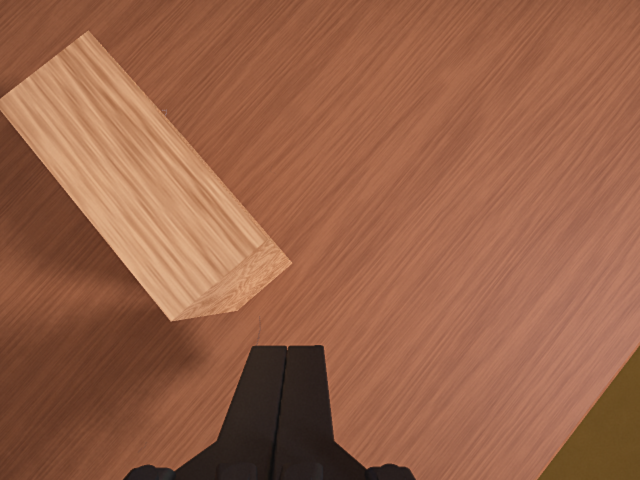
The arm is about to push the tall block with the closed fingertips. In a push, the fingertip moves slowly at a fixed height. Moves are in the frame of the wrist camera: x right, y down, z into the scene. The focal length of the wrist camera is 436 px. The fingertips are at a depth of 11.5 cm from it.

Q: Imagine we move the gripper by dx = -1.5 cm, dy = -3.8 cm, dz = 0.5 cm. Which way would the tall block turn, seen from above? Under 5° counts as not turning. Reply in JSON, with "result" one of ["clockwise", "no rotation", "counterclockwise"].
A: {"result": "counterclockwise"}

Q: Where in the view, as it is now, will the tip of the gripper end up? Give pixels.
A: (237, 239)

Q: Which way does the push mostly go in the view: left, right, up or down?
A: up

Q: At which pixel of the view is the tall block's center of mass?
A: (179, 202)

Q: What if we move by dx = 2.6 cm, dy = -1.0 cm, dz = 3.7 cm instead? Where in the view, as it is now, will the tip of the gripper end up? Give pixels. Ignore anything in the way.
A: (372, 319)

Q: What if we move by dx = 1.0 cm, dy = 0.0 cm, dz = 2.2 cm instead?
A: (327, 360)
